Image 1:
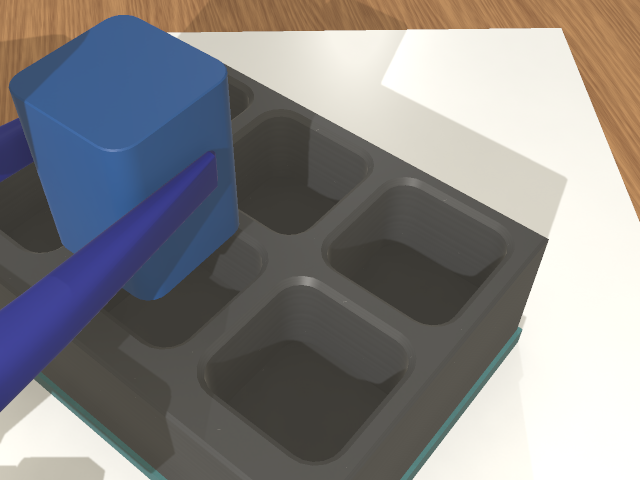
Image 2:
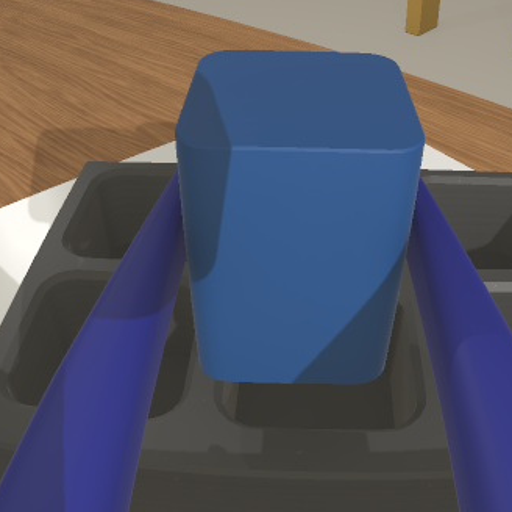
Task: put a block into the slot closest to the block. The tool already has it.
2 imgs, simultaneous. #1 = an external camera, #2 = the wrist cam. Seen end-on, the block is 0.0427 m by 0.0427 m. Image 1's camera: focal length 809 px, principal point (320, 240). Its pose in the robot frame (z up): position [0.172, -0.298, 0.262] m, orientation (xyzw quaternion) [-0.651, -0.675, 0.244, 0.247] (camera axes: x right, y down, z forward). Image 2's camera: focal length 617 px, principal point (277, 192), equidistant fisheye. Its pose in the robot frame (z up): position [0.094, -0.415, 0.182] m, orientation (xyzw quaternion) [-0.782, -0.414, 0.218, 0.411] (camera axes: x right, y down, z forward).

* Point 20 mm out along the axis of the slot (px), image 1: (159, 222)
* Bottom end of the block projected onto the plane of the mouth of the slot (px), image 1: (155, 250)

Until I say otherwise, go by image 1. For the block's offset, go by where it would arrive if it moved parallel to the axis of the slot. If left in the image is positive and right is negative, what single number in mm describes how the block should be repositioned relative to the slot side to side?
-2.9 mm

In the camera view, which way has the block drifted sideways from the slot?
To the left
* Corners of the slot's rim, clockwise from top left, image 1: (60, 272), (169, 189), (273, 256), (166, 354)
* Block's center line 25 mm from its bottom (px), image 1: (139, 173)

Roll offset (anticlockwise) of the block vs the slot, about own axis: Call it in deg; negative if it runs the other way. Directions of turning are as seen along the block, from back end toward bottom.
+1
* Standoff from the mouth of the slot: 9.9 mm
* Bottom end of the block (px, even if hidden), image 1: (151, 230)

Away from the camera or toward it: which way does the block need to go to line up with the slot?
toward
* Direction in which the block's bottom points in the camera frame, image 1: [-0.02, 0.65, 0.76]
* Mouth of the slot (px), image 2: (320, 347)
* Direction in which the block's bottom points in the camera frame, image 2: [-0.01, 0.82, 0.57]
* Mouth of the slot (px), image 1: (168, 264)
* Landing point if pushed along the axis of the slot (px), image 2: (291, 342)

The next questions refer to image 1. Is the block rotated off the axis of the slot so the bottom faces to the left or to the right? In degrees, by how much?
0°
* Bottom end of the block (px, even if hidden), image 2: (292, 315)
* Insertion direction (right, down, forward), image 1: [-0.02, 0.65, 0.76]
